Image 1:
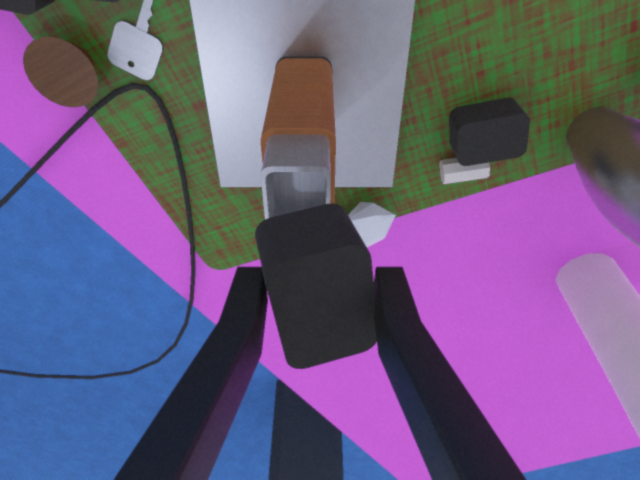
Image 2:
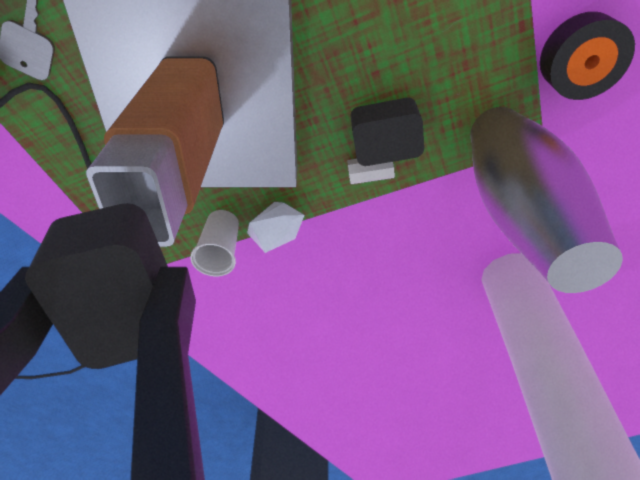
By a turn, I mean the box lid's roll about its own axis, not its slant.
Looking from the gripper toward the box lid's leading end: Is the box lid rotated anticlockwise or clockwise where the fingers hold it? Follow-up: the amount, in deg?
anticlockwise, 8.1 degrees
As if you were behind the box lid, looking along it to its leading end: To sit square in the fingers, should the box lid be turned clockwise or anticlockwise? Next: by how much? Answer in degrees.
clockwise, 8.1 degrees
